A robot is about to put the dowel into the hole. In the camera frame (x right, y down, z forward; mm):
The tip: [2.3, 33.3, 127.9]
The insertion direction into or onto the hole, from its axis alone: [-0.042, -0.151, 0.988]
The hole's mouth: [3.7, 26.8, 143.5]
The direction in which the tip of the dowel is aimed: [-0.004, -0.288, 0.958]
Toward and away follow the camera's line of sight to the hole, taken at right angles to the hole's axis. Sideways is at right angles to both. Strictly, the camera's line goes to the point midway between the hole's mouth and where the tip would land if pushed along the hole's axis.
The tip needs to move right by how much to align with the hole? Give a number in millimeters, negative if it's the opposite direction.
+3
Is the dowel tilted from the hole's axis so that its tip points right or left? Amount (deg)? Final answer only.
Right, 3 degrees
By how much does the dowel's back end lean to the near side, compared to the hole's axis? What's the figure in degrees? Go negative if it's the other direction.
-8
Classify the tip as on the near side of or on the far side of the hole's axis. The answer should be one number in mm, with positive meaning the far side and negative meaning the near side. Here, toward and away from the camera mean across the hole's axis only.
+4
